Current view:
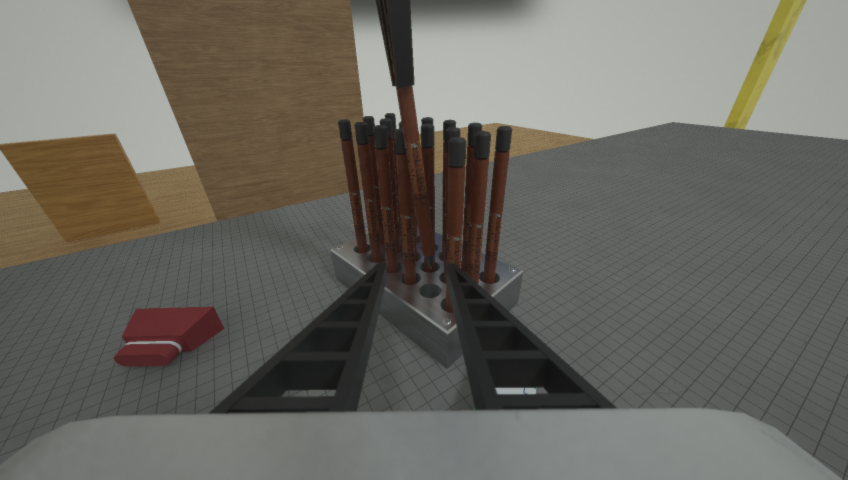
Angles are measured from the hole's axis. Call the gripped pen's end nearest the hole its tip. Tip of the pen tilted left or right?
Right
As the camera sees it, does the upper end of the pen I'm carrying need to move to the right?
Yes
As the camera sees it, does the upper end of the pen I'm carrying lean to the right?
No
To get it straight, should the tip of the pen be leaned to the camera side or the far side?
Lean it 3° to the far side.
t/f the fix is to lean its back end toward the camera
true
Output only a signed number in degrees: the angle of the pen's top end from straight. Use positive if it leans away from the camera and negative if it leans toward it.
3
